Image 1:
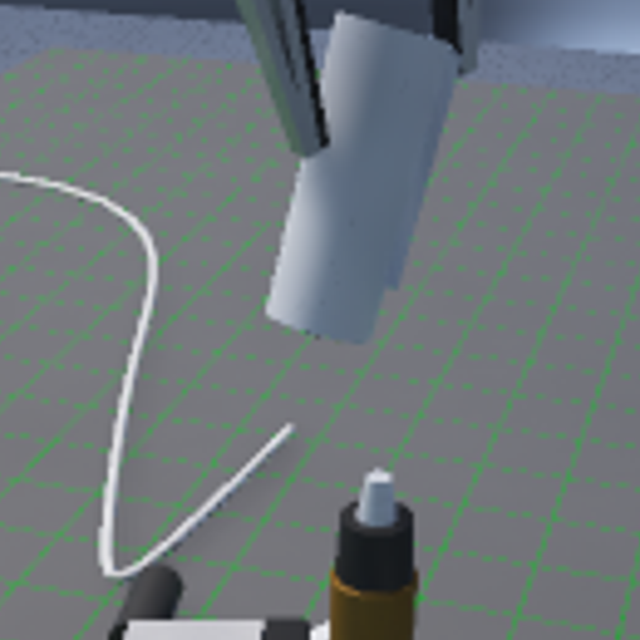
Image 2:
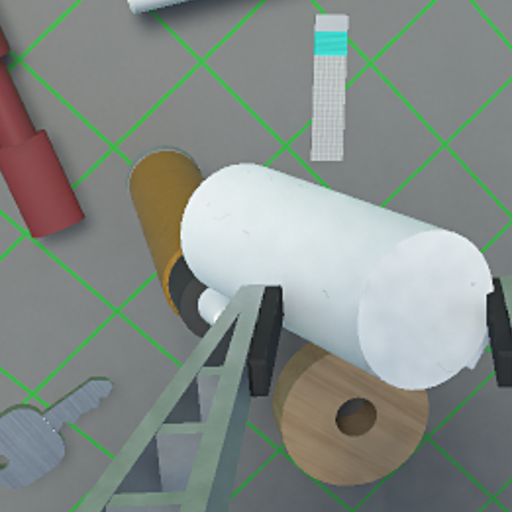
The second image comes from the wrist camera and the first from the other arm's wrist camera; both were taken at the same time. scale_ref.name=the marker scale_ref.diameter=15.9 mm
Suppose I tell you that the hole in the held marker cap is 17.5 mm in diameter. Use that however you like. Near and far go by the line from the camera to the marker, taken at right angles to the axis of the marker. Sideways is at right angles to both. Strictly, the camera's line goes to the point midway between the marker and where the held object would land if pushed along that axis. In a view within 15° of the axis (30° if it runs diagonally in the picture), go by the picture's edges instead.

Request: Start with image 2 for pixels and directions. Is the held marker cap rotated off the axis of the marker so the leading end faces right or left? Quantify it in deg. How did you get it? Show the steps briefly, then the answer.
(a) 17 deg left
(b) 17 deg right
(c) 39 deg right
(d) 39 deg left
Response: Leading end at (241, 229)
50 mm back along its center line: (420, 307)
If it were straight, that would be at (307, 341)
The difference has a component of 117.9 px right
At about 7.97 px/mm, that's 117.9 / 7.97 = 14.8 mm
Its back end leans asin(14.8 / 50) = 17° that way, so its leading end points left
Final answer: a
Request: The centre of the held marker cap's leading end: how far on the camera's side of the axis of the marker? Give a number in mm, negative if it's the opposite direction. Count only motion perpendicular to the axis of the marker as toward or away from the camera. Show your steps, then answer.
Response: Image 2: leading end at (241, 229), marker at (227, 320)
Image 1: leading end at (318, 326), marker at (379, 477)
Let g be the gap along the axis, d the offset away from image 2's camera, and s the offset to the right in image 2
s ≈ 9.0 mm
In image 2 it looks -12.2 mm out along the axis: 0.37 g + 0.93 d - 0.05 s = -12.2
In image 1 it looks 27.7 mm out along the axis: 0.88 g - 0.26 d + 0.39 s = 27.7
Solving: g = 21.3 mm, d = -21.1 mm
Final answer: 21.1
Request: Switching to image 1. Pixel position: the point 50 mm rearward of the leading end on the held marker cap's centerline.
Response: (392, 38)
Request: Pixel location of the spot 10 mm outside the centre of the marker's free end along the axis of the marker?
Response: (381, 428)
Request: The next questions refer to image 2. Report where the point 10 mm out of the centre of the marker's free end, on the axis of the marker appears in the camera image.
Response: (236, 340)
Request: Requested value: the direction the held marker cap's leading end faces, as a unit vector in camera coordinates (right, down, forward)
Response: [-0.58, -0.23, 0.78]
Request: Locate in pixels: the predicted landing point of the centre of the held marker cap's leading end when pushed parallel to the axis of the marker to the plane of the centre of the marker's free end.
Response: (221, 194)
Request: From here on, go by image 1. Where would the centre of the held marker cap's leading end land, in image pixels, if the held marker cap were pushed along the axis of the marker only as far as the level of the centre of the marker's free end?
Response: (317, 429)
